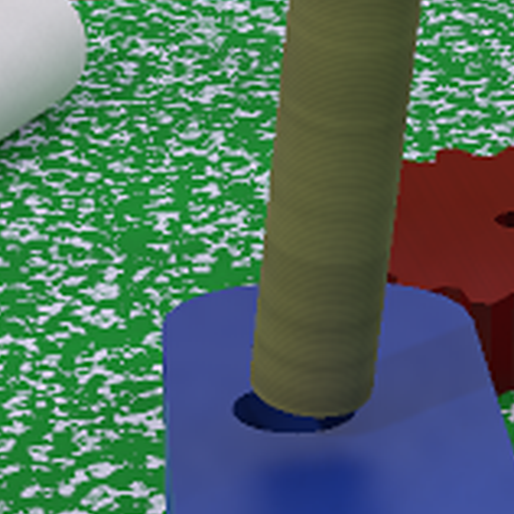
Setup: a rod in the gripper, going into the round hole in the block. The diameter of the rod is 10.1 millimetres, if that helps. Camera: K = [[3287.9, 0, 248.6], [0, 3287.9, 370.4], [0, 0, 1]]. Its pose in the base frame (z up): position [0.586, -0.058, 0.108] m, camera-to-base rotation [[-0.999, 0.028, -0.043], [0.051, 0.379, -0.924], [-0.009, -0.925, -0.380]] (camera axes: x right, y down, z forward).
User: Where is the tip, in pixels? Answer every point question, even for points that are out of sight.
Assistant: (311, 382)
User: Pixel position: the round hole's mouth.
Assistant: (294, 408)
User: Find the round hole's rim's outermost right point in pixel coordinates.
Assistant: (356, 408)
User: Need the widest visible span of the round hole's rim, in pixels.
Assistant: 124
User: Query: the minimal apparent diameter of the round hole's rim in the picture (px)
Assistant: 48
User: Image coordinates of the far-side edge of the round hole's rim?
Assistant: (294, 384)
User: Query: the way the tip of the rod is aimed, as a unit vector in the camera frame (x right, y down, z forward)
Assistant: [-0.09, 0.84, 0.54]
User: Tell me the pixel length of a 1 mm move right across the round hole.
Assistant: 12.1
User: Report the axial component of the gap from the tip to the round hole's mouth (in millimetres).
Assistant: 3.9
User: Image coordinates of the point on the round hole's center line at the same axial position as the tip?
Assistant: (293, 365)
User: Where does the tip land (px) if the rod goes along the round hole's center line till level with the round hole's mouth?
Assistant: (311, 426)
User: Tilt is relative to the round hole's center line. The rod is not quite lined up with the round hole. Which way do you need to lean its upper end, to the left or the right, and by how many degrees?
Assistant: To the left, 6°
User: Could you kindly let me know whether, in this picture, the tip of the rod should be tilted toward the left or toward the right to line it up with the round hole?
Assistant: The tip should be tilted toward the right.
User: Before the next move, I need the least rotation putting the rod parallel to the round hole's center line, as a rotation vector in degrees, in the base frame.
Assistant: [11, 5, 0]
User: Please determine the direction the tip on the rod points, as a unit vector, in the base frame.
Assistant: [0.08, -0.19, -0.98]
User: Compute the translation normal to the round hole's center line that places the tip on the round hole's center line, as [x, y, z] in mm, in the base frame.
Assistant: [1.2, -3.8, 0.0]
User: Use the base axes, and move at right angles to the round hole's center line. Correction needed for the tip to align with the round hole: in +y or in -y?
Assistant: -y
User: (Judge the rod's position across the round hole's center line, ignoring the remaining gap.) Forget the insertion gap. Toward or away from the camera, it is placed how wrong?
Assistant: Too much toward the camera
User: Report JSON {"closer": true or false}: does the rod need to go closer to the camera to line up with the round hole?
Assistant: {"closer": false}
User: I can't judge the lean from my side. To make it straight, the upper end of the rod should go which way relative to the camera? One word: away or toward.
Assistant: away
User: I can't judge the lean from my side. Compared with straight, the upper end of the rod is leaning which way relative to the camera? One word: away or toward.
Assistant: toward
